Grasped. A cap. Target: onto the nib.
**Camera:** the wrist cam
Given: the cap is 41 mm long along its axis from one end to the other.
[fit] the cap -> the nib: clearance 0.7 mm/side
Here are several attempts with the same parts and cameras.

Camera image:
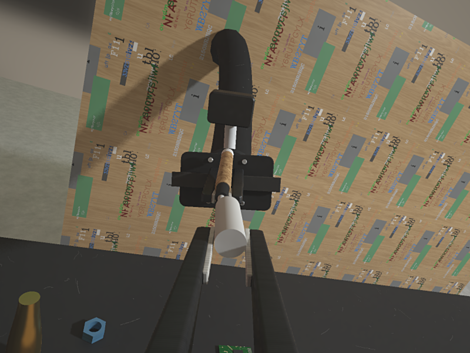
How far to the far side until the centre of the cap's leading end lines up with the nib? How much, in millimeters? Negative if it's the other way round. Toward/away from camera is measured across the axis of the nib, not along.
0
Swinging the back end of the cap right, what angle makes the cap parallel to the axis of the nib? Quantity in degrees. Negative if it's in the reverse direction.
-4
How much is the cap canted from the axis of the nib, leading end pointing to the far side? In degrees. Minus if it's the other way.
4
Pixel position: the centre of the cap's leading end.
x=227, y=207
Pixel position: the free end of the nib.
x=220, y=205
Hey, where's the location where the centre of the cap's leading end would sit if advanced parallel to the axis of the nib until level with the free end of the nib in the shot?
x=227, y=206
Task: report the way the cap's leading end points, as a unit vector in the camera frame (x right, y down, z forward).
[-0.06, -0.28, 0.96]

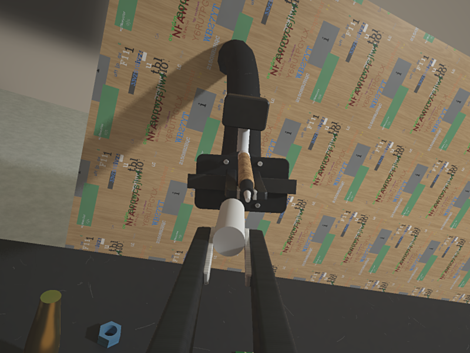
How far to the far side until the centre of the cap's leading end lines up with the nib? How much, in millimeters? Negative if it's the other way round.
-5
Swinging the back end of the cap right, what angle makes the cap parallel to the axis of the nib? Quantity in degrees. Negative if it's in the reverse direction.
1
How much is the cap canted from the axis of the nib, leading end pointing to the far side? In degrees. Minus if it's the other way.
5
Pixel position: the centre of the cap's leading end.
x=232, y=210
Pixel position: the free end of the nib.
x=247, y=200
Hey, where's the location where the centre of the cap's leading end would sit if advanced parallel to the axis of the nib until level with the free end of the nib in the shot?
x=232, y=209
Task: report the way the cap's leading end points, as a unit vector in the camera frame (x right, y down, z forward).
[0.03, -0.22, 0.98]

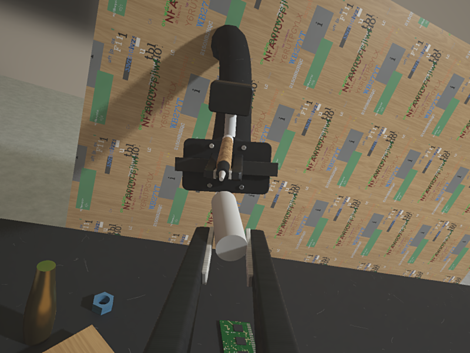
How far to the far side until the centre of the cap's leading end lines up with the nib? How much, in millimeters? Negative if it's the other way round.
-6
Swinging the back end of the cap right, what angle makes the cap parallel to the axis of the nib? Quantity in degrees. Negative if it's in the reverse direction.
-8
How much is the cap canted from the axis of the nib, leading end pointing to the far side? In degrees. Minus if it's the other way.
-3
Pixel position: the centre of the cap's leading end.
x=223, y=201
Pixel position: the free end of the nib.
x=221, y=179
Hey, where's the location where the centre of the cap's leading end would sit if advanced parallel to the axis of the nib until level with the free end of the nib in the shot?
x=225, y=187
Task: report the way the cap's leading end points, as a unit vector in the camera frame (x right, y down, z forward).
[-0.12, -0.41, 0.90]

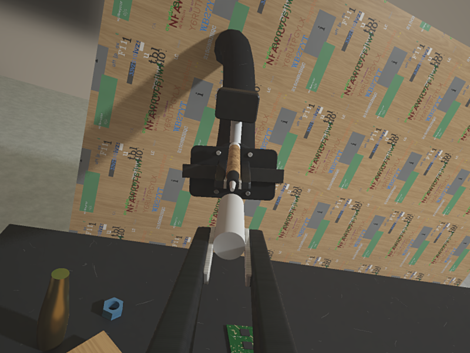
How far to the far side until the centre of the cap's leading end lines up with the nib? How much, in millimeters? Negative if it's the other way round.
0
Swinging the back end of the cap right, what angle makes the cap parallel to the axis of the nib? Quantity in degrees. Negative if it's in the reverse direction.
0
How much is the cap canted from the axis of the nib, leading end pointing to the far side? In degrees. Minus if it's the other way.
0
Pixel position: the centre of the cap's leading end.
x=231, y=204
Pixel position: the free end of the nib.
x=232, y=189
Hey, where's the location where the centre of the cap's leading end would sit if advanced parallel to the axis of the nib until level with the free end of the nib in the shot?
x=232, y=189
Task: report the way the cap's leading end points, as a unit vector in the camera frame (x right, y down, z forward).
[0.01, -0.34, 0.94]

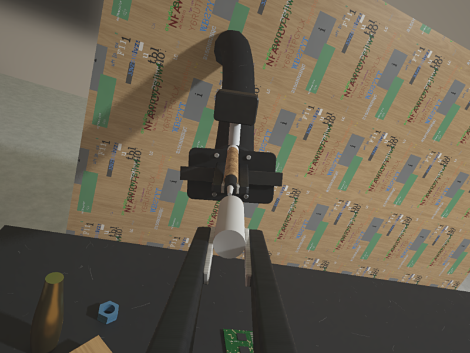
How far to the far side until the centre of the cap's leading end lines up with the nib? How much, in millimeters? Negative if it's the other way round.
1
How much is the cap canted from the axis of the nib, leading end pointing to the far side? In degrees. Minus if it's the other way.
3
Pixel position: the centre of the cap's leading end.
x=231, y=206
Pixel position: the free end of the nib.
x=229, y=194
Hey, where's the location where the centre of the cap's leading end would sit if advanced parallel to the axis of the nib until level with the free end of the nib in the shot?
x=232, y=193
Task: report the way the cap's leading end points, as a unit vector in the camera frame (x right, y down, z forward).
[0.01, -0.29, 0.96]

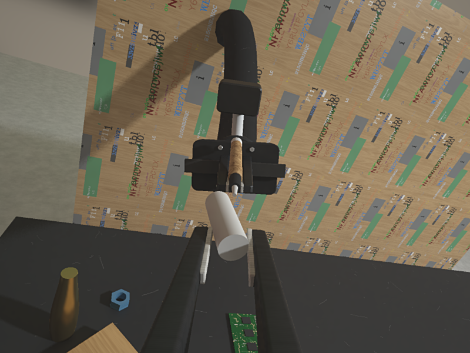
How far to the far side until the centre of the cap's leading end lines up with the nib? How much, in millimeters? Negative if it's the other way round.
8
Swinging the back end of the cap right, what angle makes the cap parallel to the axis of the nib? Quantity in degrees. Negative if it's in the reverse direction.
-14
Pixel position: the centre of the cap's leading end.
x=217, y=202
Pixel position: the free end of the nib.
x=234, y=195
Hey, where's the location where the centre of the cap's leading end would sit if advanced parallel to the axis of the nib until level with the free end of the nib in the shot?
x=220, y=183
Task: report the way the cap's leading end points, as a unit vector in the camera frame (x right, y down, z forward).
[-0.23, -0.40, 0.89]

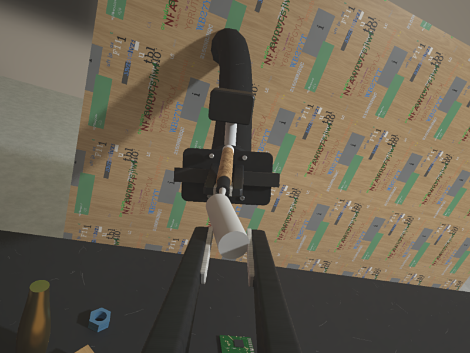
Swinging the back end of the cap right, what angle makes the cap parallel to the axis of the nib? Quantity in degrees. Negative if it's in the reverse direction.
-14
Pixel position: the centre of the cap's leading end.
x=217, y=205
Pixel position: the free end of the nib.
x=221, y=197
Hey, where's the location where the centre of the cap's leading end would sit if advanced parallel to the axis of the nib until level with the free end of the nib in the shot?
x=219, y=197
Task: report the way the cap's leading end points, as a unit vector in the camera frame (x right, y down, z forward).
[-0.23, -0.33, 0.92]

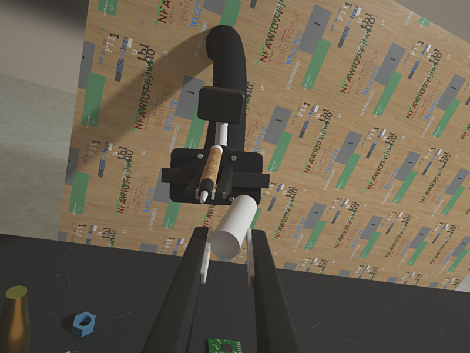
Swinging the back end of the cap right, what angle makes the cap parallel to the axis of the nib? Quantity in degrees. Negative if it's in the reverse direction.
14
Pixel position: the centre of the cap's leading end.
x=244, y=206
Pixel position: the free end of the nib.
x=202, y=201
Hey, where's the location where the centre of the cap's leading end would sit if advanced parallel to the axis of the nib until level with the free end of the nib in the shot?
x=244, y=202
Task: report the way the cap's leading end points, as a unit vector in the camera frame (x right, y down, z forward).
[0.25, -0.32, 0.91]
